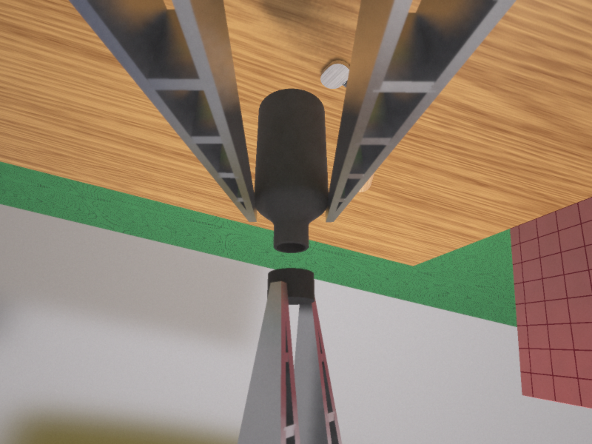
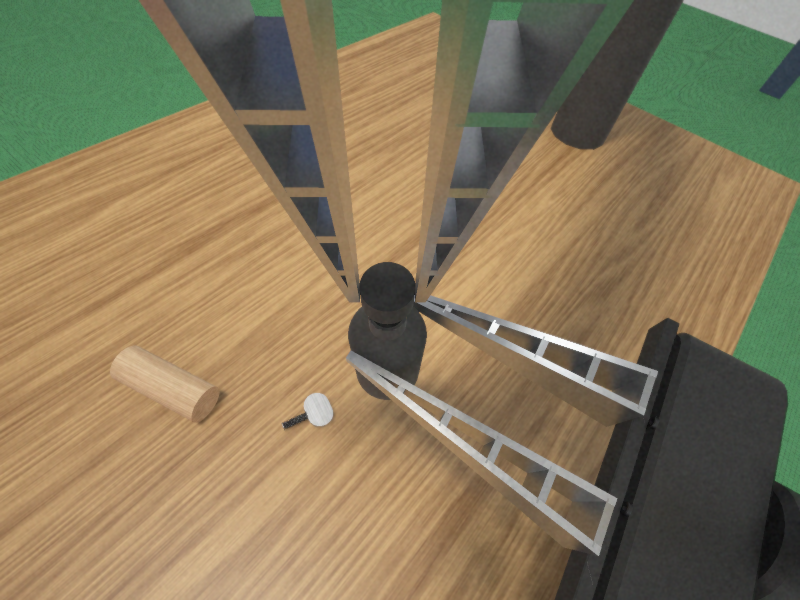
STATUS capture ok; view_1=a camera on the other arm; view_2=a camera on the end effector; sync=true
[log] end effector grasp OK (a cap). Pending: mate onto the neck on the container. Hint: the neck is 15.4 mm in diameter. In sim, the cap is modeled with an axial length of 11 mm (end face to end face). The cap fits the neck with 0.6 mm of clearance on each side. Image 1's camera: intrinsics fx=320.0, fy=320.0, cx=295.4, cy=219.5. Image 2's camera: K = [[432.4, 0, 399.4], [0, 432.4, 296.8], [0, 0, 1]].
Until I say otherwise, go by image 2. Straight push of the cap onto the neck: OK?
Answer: Yes. It's lined up and straight, so guide it straight on.
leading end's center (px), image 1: [291, 273]
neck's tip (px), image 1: [291, 247]
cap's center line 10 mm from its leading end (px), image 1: [290, 298]
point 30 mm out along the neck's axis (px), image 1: [290, 320]
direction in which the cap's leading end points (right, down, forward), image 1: [0.00, -0.92, 0.40]
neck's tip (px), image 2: [387, 312]
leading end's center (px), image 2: [387, 300]
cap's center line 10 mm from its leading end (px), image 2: [387, 287]
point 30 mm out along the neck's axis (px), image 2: [387, 275]
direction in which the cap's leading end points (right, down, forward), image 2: [-0.03, 0.44, 0.90]
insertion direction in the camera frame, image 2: [-0.03, 0.44, 0.90]
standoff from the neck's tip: 11.4 mm
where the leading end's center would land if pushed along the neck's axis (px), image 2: [387, 312]
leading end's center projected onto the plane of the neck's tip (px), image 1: [291, 247]
